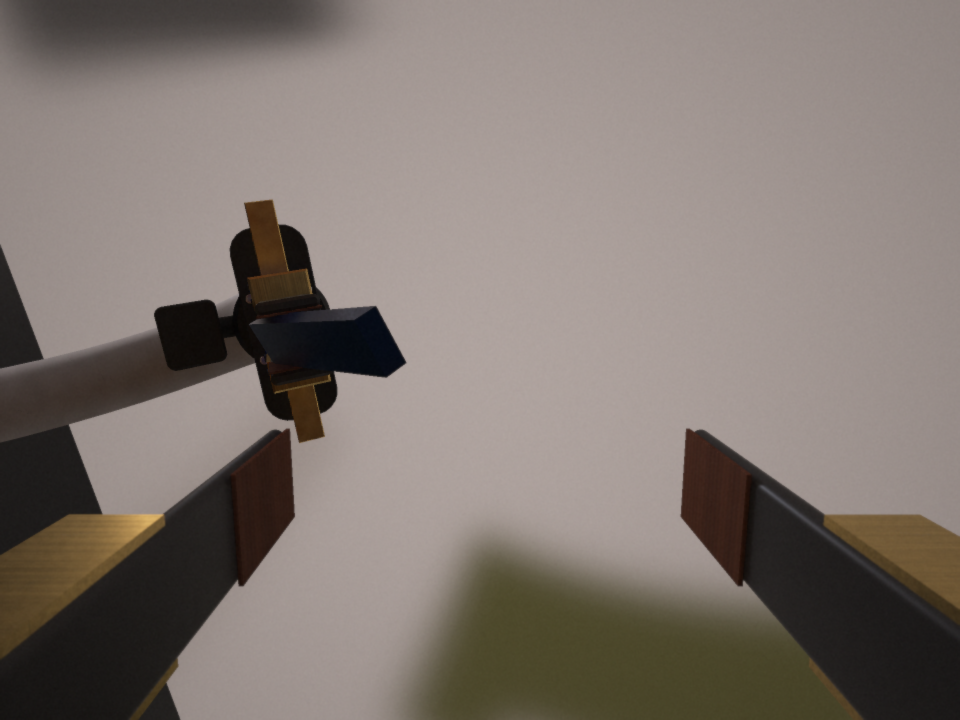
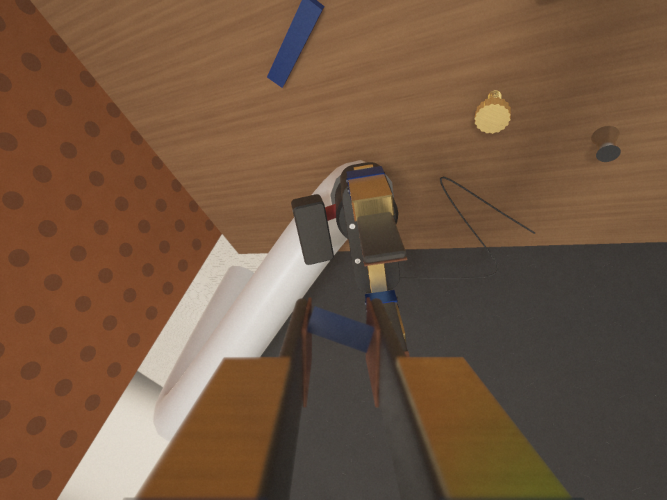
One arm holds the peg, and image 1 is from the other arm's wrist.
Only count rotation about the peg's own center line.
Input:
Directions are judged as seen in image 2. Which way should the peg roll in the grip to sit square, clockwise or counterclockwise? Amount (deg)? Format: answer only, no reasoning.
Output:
counterclockwise, 19 degrees
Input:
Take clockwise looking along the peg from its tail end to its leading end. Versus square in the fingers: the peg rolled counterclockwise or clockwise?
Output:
clockwise
